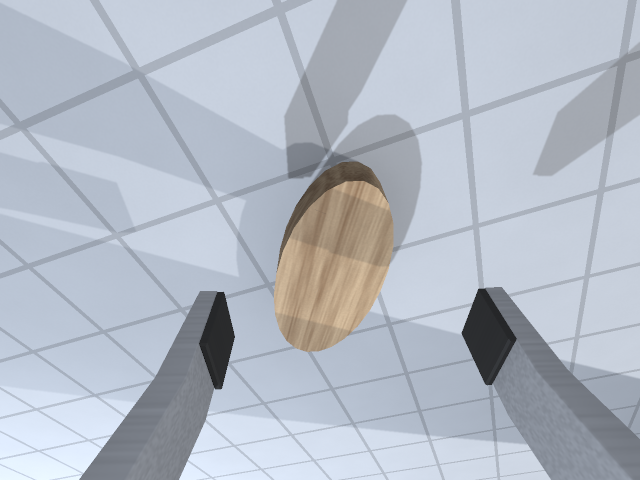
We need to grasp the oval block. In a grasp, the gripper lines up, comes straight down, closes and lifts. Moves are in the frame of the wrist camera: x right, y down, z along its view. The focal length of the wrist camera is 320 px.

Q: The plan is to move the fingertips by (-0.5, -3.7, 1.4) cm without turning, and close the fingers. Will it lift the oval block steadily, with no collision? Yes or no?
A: Yes

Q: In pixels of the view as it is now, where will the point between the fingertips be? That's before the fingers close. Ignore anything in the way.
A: (332, 199)

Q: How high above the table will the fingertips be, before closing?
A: 0.8 cm

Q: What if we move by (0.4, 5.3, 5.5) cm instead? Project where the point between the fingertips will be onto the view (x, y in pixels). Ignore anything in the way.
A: (346, 397)

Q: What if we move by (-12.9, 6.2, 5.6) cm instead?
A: (73, 414)

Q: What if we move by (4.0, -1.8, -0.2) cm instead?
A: (481, 254)
